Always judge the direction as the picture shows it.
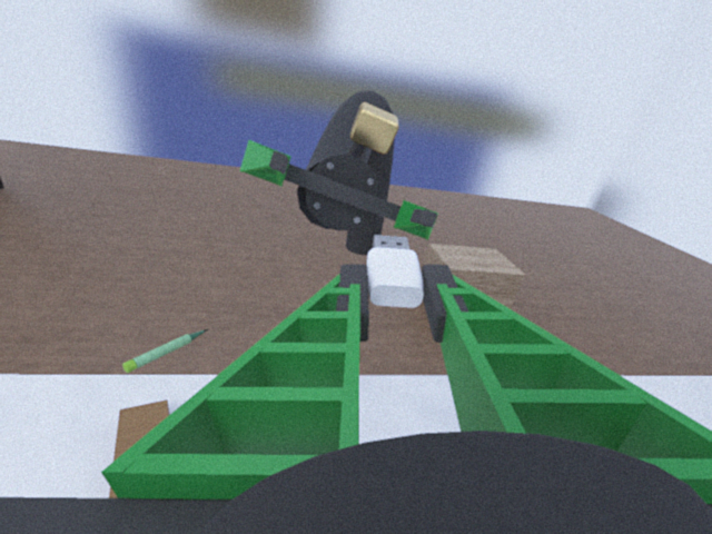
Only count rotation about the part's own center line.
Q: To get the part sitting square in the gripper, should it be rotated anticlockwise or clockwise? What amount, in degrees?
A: anticlockwise, 4°
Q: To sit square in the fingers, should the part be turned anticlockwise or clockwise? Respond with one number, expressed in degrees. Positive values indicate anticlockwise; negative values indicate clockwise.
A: 4
